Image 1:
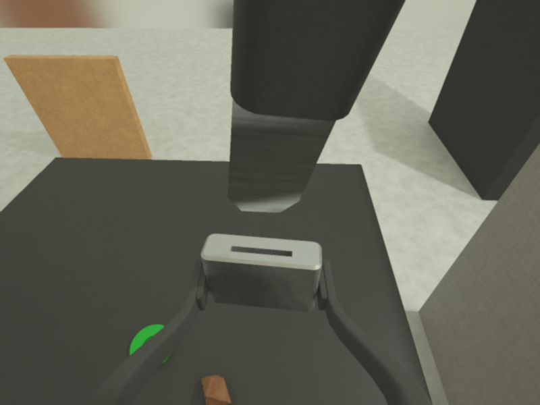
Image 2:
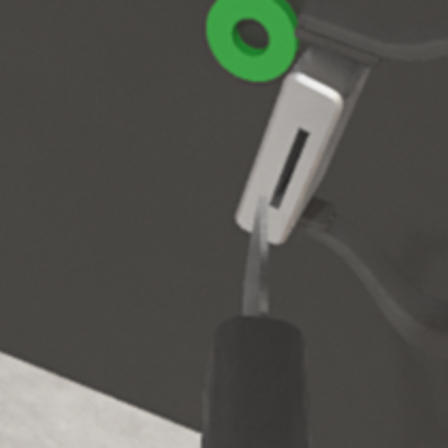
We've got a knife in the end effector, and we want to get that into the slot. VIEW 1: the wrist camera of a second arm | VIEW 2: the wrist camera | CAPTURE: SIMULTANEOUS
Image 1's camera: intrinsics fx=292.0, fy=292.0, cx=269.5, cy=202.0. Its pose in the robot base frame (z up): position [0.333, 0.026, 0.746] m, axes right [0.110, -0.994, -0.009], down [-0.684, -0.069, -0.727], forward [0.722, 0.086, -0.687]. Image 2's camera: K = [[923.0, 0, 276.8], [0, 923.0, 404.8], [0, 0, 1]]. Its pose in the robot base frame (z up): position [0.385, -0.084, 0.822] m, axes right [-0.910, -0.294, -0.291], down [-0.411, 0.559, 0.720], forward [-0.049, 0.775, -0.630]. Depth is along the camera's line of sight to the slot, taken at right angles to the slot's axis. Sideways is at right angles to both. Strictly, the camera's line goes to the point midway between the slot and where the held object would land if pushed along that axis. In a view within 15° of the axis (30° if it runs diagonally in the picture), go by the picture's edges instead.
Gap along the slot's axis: 18 mm
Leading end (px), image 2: (255, 219)
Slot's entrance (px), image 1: (261, 251)
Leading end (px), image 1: (260, 210)
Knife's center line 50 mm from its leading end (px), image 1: (299, 57)
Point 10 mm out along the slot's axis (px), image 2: (271, 196)

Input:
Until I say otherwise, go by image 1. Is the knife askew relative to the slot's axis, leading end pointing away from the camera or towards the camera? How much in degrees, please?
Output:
Away, 20 degrees

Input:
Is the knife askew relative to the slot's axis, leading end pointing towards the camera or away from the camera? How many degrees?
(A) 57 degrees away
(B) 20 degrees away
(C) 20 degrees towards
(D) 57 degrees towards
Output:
B
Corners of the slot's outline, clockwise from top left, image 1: (231, 245), (292, 251), (292, 256), (230, 251)

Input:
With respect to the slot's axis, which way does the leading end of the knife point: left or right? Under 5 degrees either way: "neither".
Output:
Left

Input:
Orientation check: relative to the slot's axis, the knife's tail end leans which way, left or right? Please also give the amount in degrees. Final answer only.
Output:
Right, 8 degrees
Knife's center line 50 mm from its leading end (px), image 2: (253, 392)
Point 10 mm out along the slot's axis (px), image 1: (260, 230)

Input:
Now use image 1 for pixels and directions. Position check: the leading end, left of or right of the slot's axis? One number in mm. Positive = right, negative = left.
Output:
0
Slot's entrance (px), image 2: (288, 170)

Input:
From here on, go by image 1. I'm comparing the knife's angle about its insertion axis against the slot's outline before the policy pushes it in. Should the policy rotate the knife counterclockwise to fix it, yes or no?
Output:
No.
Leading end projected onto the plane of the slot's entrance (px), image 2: (287, 170)
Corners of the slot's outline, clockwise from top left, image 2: (299, 126), (310, 132), (278, 210), (268, 205)
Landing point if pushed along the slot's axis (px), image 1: (261, 250)
